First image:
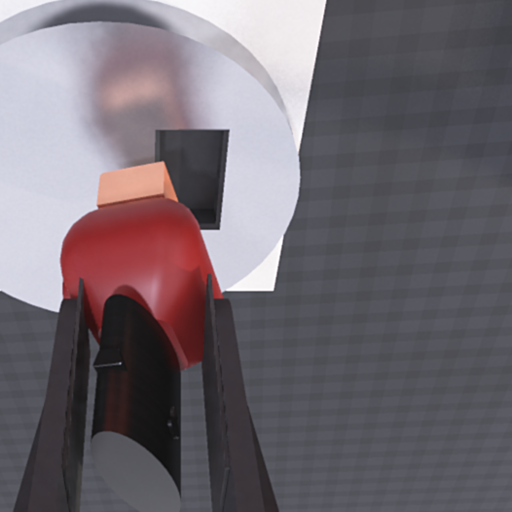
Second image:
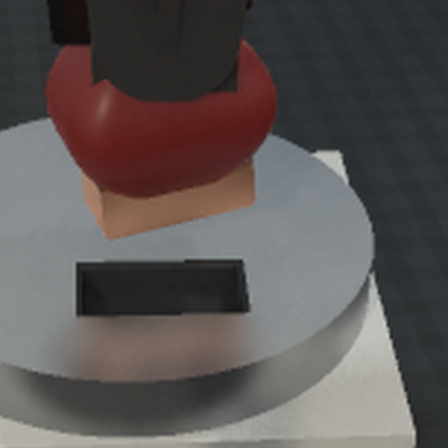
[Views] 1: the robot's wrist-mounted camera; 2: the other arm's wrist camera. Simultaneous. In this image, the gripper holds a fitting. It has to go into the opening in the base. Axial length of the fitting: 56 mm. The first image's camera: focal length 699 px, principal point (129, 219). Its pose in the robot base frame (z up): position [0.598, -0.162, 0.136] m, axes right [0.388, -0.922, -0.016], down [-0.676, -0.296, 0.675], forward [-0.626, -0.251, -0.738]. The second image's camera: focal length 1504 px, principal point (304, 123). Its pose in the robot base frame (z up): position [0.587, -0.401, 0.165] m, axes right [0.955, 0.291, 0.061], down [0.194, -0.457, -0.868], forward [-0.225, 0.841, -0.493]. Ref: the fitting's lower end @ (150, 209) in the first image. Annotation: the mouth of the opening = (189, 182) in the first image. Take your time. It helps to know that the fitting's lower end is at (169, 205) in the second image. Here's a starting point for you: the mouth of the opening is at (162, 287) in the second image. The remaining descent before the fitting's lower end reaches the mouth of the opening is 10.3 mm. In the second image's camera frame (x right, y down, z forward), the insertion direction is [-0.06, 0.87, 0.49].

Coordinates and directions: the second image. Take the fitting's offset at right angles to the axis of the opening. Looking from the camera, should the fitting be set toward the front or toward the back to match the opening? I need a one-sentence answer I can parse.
It should be set toward the front.

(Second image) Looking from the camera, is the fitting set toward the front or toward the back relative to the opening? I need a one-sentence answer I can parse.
It is set toward the back.

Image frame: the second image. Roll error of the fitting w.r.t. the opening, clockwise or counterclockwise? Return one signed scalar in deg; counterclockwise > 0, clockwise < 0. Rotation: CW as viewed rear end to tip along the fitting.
16

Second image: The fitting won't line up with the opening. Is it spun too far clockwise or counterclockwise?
It's spun 16° too far counterclockwise.

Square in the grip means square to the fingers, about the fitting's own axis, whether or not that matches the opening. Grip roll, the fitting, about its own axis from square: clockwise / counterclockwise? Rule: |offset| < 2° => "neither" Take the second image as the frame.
Counterclockwise

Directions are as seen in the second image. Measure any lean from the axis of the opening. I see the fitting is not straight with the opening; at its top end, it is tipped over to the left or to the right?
It is tipped to the left.

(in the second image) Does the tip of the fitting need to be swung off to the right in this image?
No.

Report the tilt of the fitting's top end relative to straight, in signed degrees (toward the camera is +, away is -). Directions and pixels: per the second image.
-2°

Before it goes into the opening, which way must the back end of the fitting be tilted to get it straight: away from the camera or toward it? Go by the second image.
The back end must be tilted 2° toward the camera.

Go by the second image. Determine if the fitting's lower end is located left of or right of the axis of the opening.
Right

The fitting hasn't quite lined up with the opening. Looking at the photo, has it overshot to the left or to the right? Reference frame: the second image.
It has overshot to the right.
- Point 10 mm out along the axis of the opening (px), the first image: (191, 213)
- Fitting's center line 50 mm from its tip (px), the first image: (140, 440)
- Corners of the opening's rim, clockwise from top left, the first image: (159, 133), (224, 133), (215, 226), (158, 227)
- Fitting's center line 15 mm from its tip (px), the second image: (163, 126)
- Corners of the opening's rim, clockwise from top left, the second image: (82, 265), (237, 262), (244, 309), (81, 313)
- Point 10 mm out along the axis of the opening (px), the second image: (163, 236)
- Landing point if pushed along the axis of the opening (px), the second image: (168, 256)
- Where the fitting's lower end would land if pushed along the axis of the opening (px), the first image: (149, 177)
